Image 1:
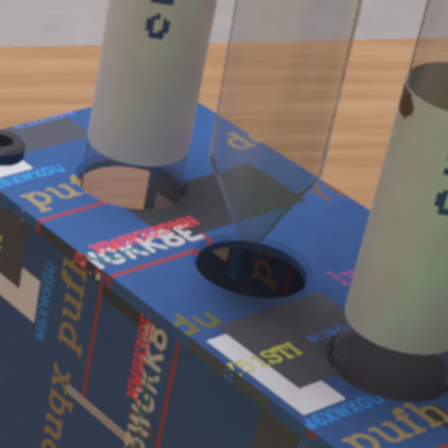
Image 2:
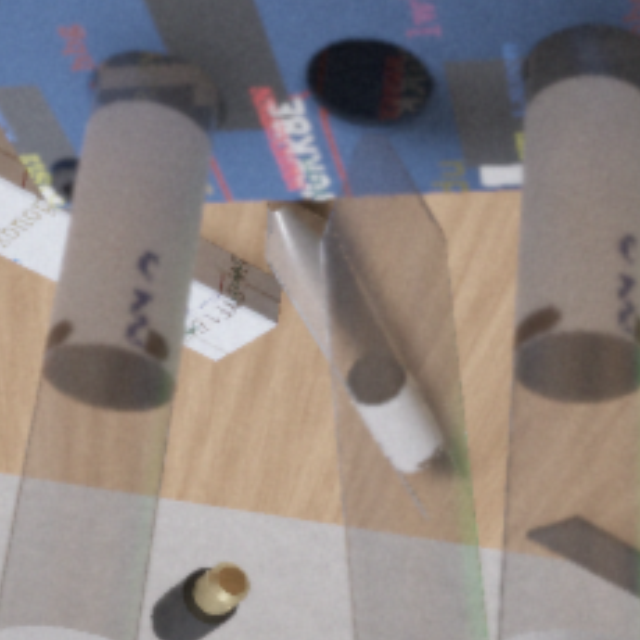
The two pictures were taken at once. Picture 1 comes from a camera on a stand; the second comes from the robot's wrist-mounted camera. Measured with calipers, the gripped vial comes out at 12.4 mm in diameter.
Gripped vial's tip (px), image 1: (251, 233)
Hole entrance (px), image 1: (252, 265)
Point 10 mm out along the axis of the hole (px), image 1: (268, 190)
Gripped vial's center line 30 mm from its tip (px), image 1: (294, 19)
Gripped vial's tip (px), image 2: (372, 141)
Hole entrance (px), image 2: (369, 89)
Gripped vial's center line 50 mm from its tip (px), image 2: (420, 629)
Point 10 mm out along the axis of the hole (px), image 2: (360, 170)
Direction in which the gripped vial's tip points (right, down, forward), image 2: [-0.10, -0.97, 0.21]
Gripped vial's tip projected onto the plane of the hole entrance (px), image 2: (377, 101)
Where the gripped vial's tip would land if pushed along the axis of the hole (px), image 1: (243, 270)
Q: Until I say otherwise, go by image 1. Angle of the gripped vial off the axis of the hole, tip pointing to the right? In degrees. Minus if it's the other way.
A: 1
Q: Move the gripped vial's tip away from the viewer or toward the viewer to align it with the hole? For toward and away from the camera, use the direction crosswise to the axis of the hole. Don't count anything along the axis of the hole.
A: Away
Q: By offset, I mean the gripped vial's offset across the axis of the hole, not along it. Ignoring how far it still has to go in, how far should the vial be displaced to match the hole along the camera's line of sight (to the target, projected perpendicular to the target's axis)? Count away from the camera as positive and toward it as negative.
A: +2 mm
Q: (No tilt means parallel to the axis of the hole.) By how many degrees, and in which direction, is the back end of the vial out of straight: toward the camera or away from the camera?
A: 13°, toward the camera
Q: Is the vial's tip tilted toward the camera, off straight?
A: No.
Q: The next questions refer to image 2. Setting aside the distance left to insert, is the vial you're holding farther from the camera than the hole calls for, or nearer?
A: Farther
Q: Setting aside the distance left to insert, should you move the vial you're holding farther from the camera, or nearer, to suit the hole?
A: Nearer
